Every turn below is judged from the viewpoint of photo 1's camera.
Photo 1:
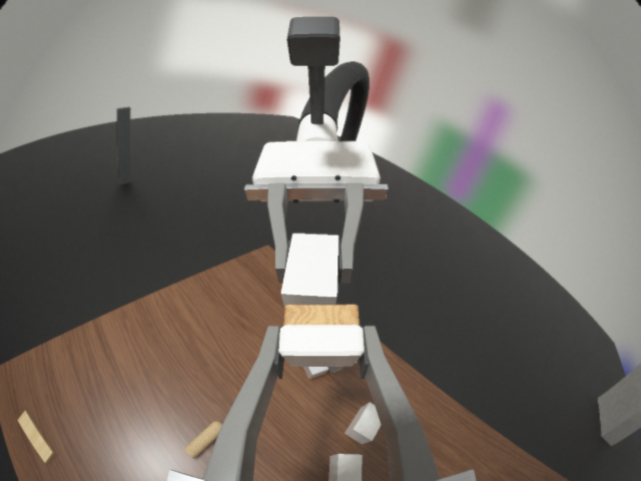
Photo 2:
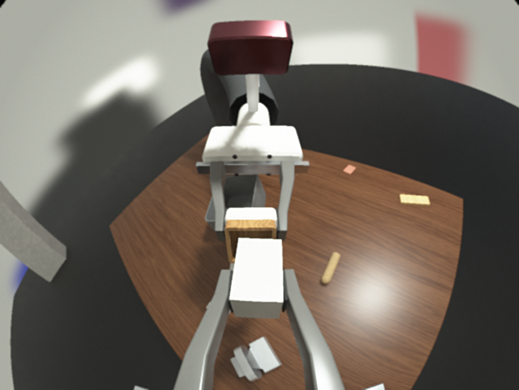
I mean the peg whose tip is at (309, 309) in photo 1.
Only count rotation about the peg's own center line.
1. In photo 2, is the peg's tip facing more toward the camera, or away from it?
Away
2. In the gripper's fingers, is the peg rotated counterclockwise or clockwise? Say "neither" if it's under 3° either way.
neither
